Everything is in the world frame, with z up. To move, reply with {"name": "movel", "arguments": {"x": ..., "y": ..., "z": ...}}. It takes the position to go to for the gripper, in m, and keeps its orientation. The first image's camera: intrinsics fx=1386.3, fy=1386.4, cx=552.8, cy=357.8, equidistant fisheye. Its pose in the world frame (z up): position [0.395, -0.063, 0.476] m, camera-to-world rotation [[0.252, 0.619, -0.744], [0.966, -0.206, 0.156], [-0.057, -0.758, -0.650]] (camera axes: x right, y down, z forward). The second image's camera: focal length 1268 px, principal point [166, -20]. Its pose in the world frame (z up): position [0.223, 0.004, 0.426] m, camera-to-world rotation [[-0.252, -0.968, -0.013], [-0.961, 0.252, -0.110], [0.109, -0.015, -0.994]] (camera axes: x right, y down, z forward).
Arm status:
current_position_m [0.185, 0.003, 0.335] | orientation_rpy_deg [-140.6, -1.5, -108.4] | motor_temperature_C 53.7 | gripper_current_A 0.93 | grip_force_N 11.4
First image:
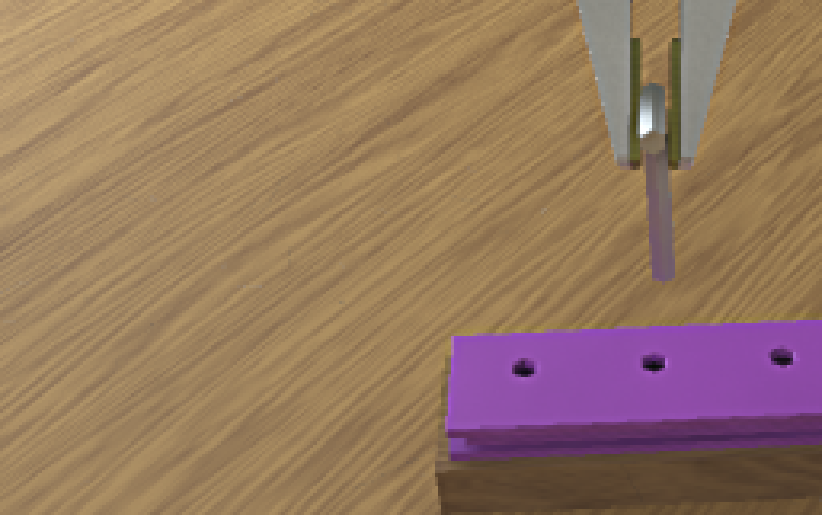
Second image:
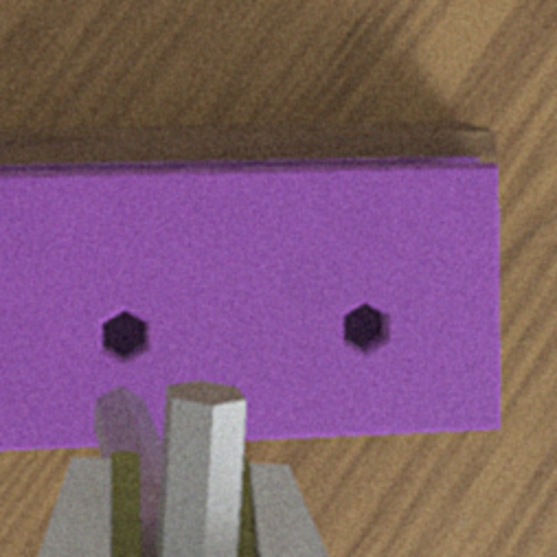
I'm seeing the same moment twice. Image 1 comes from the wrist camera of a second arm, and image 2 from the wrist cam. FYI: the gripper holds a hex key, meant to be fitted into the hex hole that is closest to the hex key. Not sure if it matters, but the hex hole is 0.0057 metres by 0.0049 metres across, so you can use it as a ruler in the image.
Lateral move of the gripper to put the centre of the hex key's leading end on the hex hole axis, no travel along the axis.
{"name": "movel", "arguments": {"x": 0.186, "y": 0.000, "z": 0.335}}

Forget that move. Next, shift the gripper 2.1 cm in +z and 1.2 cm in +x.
{"name": "movel", "arguments": {"x": 0.197, "y": 0.003, "z": 0.356}}
